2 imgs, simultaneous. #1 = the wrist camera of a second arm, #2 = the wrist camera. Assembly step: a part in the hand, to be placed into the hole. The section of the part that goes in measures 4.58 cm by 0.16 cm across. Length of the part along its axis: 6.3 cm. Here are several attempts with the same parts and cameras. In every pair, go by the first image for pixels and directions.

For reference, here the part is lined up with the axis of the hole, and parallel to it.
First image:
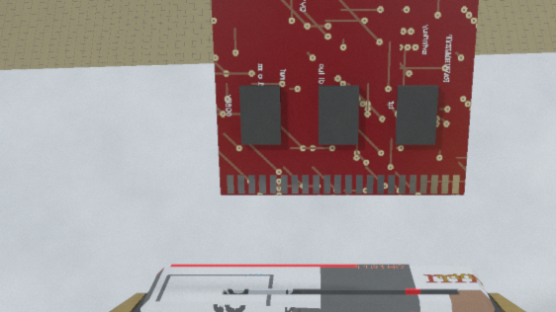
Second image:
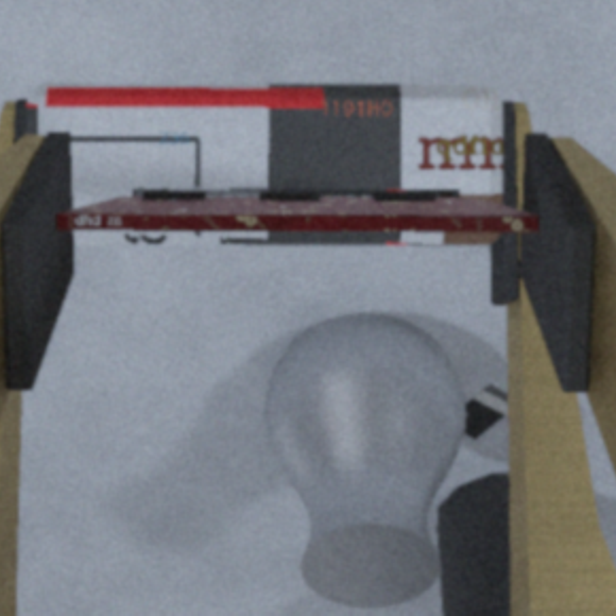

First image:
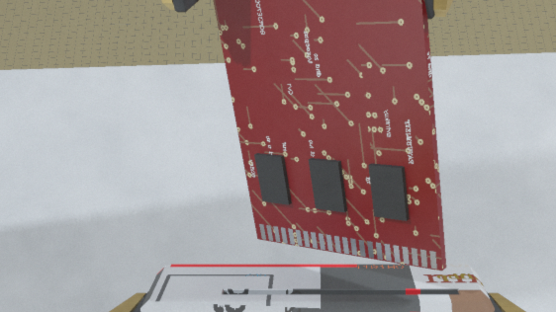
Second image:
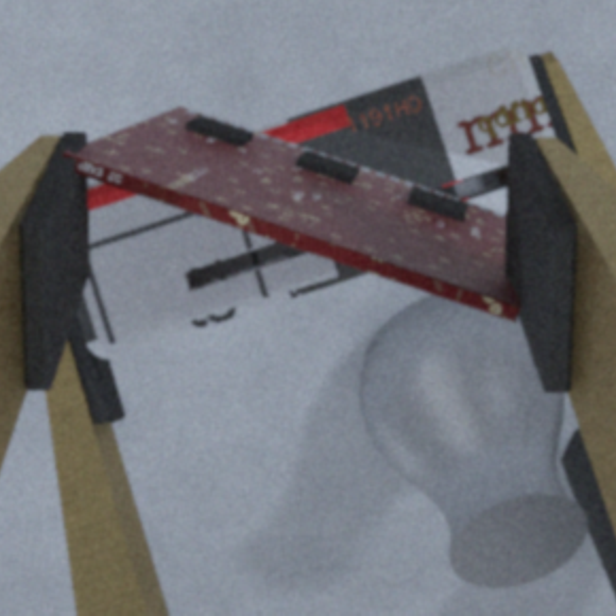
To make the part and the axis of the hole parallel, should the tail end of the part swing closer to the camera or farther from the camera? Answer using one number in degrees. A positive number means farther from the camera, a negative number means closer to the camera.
4
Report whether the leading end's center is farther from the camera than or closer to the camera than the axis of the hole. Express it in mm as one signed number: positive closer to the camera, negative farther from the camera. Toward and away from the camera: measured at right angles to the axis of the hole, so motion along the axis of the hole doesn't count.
-8
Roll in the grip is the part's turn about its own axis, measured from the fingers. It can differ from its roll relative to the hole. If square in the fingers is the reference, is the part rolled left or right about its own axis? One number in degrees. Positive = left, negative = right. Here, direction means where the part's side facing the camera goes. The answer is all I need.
18
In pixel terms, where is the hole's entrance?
[340, 291]
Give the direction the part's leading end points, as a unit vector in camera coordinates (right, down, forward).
[0.14, 0.90, 0.42]
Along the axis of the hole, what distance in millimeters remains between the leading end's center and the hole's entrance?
5 mm

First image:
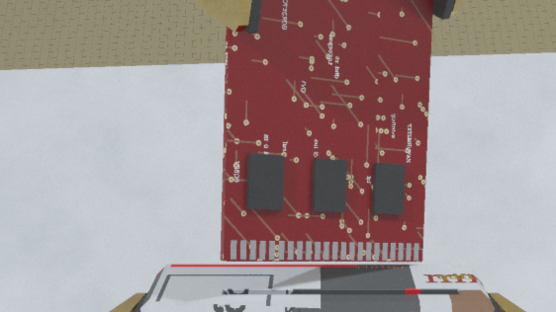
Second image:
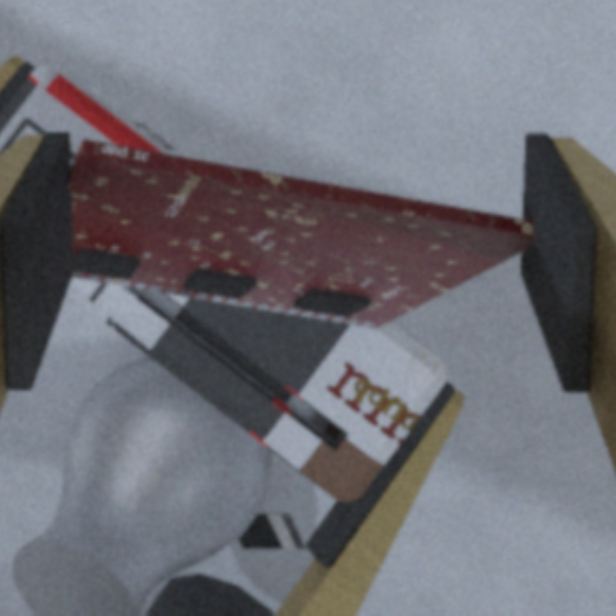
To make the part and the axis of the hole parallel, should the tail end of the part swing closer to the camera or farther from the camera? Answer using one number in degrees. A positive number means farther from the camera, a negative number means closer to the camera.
-19
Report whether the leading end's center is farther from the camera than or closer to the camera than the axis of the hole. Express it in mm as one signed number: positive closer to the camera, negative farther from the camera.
-5
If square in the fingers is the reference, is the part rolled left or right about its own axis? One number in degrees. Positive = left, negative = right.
7
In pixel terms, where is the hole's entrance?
[340, 291]
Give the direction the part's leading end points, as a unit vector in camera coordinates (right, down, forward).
[-0.03, 1.00, 0.06]
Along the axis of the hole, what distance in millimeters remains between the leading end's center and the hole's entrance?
4 mm

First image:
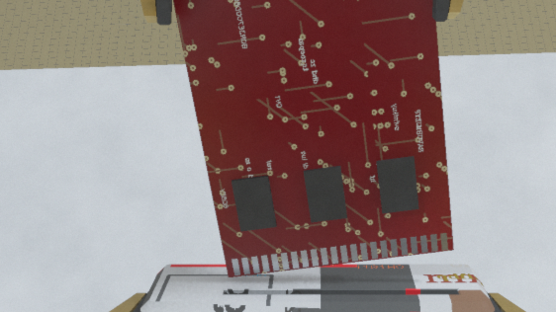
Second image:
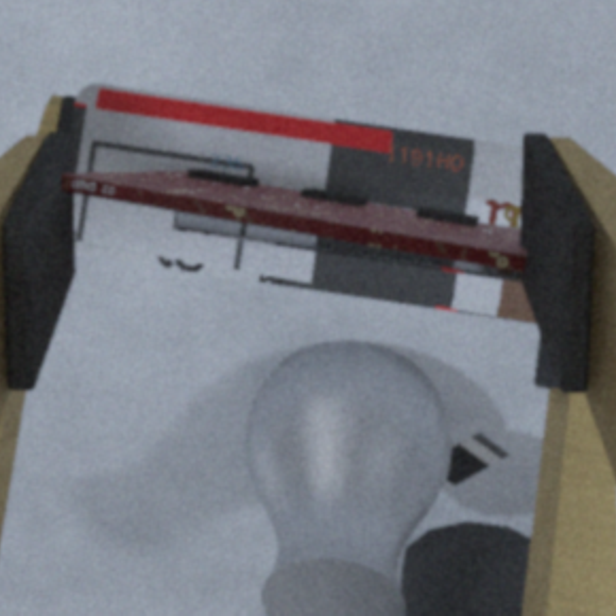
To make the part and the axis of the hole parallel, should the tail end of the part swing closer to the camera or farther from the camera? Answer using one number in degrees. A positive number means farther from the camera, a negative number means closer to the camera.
1
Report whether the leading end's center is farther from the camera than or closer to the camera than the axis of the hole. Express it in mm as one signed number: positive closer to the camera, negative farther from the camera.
-5
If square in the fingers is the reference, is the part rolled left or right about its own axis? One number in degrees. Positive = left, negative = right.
9
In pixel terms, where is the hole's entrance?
[340, 291]
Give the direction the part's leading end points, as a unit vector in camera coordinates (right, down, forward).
[0.14, 0.91, 0.38]
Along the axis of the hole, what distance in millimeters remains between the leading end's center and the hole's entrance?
4 mm

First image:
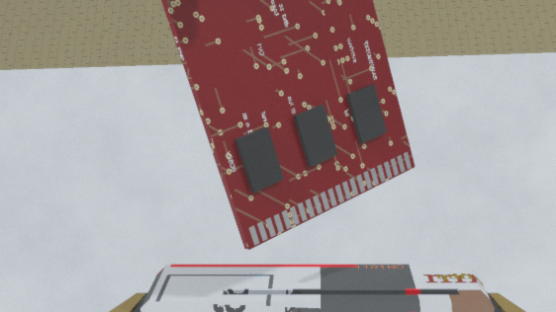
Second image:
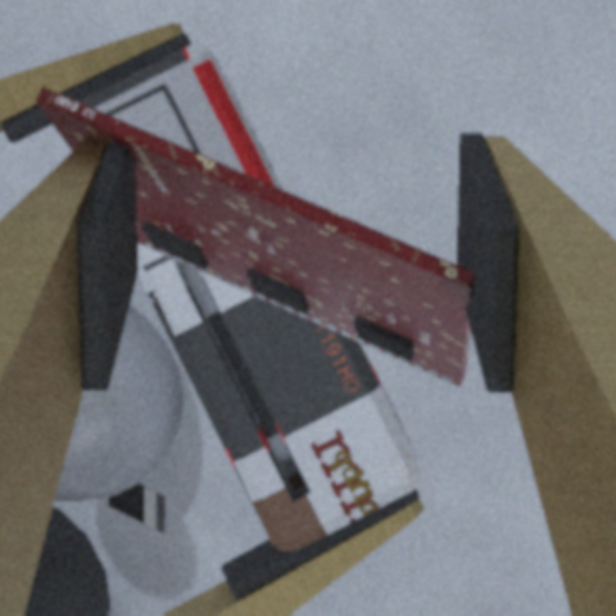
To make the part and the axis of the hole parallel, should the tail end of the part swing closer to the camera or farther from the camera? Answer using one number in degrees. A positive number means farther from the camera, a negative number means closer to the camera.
-3
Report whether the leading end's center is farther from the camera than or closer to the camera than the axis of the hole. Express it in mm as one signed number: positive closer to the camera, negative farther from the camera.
-12
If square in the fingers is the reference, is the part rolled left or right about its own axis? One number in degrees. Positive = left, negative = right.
25
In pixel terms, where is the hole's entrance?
[340, 291]
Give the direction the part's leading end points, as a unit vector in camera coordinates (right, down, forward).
[0.28, 0.91, 0.31]
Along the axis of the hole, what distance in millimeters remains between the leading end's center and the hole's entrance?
14 mm
